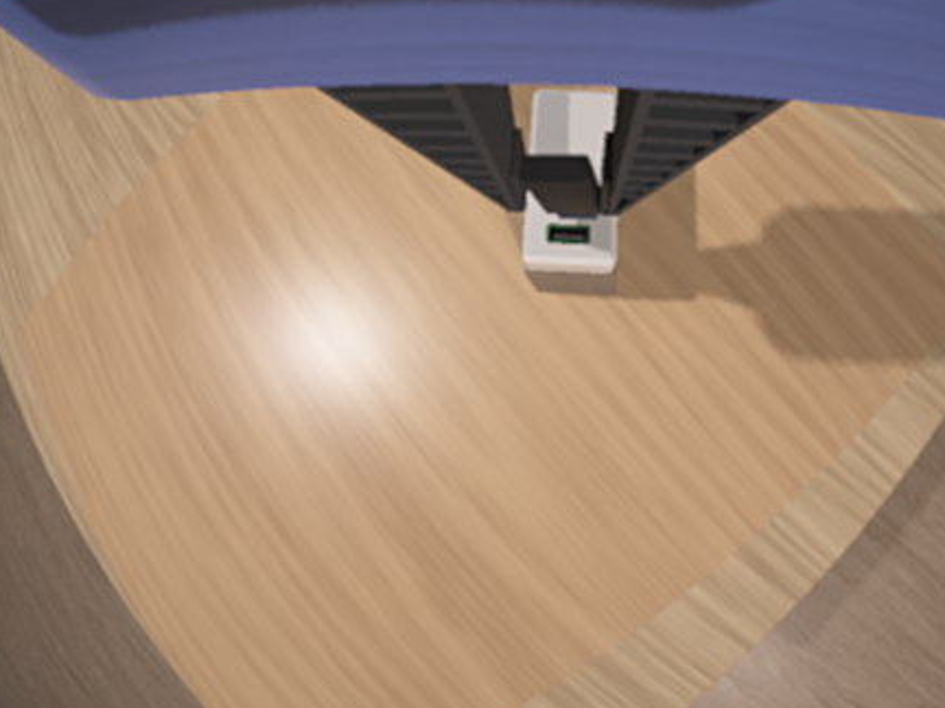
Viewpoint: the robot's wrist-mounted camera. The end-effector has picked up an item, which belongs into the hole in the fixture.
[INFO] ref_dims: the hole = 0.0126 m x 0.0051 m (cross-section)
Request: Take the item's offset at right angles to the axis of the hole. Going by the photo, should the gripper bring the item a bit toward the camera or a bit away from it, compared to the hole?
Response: A bit toward the camera, 4.8 mm.
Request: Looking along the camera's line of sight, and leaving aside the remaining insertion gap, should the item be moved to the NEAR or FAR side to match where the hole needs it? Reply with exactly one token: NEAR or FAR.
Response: NEAR
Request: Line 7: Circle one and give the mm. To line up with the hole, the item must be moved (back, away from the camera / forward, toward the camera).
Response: Forward, toward the camera, 4.8 mm
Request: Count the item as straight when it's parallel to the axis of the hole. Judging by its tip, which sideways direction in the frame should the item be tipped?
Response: Left
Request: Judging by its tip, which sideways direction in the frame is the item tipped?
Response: Right
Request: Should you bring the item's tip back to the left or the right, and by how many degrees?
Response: The left, 7.6°
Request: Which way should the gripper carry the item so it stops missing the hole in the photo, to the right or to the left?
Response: It should carry it to the left.
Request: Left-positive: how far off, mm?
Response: -3.2 mm
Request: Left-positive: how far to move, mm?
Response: 3.2 mm
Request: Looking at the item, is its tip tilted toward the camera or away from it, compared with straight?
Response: away
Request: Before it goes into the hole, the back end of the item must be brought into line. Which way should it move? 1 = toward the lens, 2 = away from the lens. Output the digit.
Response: 2
